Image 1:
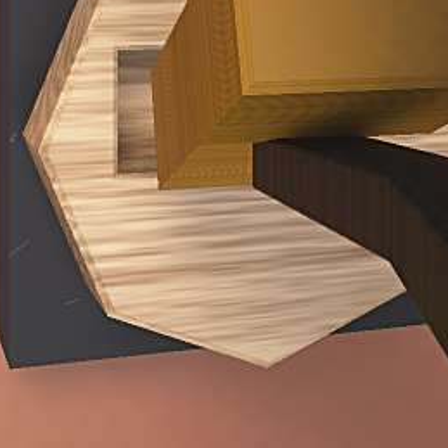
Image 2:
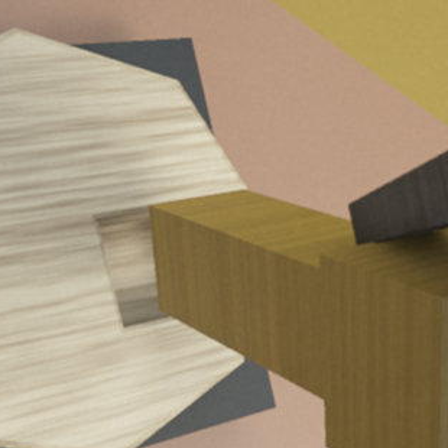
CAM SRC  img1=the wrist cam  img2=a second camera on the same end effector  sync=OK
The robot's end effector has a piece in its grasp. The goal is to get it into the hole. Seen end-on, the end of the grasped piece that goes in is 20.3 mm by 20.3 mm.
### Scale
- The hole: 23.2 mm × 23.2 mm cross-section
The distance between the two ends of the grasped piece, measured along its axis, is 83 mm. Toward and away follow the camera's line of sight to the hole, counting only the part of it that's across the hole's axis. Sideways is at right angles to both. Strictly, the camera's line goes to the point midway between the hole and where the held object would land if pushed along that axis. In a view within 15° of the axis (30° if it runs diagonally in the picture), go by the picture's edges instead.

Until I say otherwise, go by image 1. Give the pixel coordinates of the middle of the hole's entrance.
(178, 110)
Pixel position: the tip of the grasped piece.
(213, 127)
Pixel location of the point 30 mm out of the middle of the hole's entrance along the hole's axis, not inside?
(226, 130)
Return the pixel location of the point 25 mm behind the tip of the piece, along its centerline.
(245, 90)
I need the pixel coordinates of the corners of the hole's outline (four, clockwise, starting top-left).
(118, 50), (236, 48), (236, 168), (118, 175)
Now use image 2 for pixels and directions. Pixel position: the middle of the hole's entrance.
(164, 262)
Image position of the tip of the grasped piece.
(201, 248)
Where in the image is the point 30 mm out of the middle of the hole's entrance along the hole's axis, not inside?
(217, 245)
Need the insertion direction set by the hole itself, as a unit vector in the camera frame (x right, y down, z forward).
[-0.52, 0.03, 0.85]
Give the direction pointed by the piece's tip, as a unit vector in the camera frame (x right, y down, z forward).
[-0.63, -0.28, 0.72]
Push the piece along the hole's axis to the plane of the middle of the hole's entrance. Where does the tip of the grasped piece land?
(163, 261)
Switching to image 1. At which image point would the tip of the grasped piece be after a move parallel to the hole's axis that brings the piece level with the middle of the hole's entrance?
(179, 112)
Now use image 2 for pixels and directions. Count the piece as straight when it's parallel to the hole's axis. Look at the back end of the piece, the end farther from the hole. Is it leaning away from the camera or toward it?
Away
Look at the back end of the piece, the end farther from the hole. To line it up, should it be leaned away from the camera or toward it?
Toward it
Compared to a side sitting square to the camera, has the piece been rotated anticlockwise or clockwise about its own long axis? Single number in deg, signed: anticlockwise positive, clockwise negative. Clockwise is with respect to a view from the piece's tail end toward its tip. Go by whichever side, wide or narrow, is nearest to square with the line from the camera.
30
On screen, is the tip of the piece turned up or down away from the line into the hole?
up
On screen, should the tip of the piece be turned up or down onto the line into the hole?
down
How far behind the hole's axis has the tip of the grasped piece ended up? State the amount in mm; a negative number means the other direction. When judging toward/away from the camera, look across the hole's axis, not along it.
-0.1
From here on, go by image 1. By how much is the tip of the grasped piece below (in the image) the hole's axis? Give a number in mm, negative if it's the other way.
0.2
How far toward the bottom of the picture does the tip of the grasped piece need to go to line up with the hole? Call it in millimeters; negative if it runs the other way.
-0.2
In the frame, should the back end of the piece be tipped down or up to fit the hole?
down
